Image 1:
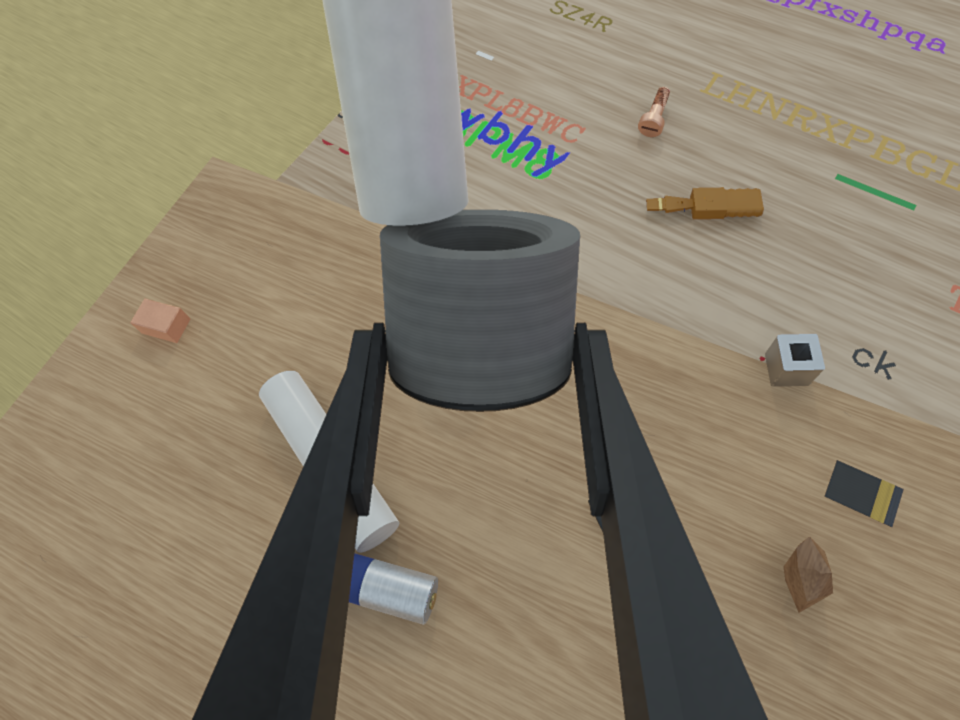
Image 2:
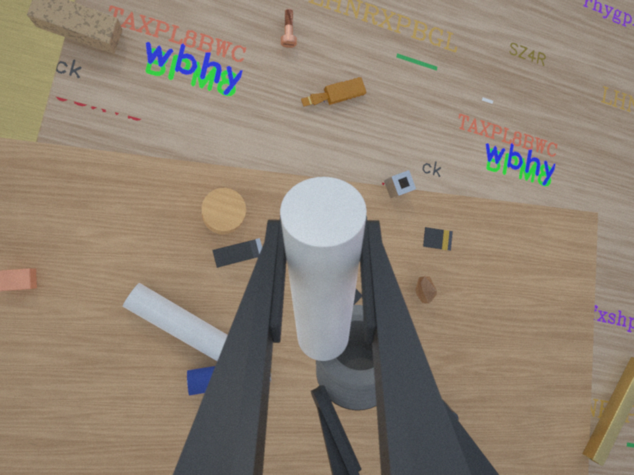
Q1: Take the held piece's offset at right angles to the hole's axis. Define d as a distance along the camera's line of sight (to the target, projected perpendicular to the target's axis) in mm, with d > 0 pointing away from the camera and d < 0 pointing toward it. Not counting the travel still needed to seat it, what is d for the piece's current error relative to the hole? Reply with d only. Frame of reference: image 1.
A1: 9.8
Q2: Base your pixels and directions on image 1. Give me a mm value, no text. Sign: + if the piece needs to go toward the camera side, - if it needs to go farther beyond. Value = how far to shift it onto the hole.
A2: 9.8
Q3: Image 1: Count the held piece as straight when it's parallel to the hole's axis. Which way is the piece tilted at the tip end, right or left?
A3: Right
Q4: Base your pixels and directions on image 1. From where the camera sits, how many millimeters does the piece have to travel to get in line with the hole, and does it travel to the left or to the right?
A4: 13.4 mm, to the right
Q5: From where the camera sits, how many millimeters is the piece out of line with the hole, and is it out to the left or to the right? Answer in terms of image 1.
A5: 13.4 mm, to the left
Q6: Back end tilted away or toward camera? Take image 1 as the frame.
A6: toward
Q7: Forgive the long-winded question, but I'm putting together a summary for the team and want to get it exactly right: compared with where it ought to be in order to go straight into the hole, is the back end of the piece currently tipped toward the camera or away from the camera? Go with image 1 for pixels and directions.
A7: Toward
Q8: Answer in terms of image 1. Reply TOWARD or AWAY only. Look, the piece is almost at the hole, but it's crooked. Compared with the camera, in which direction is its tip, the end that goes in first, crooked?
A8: AWAY
